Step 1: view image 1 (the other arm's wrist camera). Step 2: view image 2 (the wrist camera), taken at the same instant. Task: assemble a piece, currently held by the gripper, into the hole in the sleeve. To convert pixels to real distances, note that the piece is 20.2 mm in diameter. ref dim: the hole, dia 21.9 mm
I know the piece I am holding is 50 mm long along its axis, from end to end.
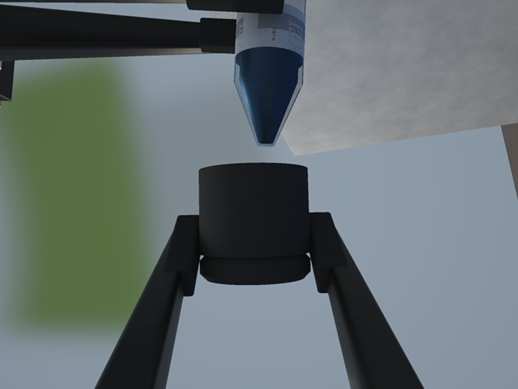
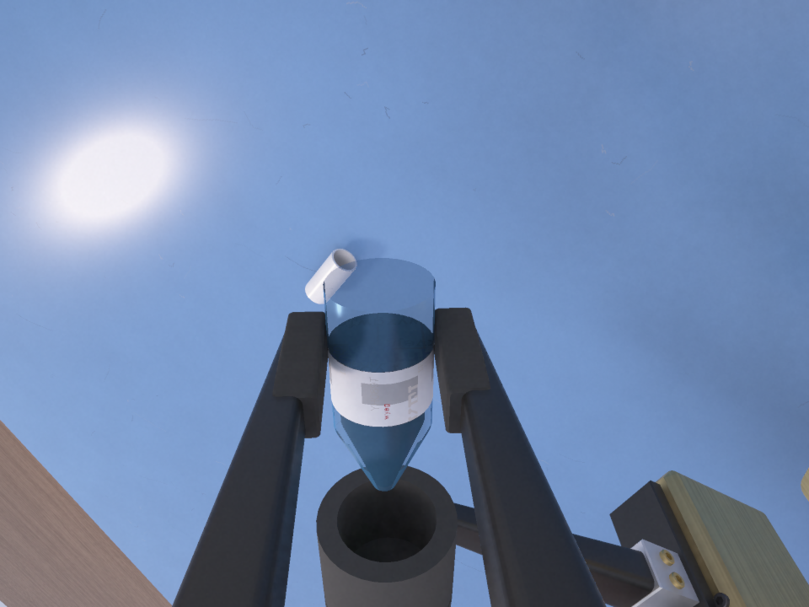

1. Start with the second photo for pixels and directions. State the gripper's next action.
Tilt the piece's tail end 4° closer to the camera, pivoting on its tip. Shift the piece 3.7 mm closer to the camera. Then slide it straight in.
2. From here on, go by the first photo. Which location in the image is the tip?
(265, 145)
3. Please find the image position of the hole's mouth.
(253, 170)
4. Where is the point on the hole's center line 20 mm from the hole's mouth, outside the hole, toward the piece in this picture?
(251, 101)
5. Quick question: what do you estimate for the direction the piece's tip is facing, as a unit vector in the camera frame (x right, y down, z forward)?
[-0.04, 1.00, -0.07]
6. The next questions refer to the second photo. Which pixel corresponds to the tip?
(384, 482)
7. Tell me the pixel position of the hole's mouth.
(386, 517)
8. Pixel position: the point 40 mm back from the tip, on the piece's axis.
(380, 327)
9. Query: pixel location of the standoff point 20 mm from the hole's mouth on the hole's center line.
(385, 454)
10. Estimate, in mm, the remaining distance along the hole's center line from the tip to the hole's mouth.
7.2 mm
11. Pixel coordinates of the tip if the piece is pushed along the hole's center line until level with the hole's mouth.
(385, 503)
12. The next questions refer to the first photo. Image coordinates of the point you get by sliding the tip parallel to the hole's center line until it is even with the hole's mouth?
(266, 170)
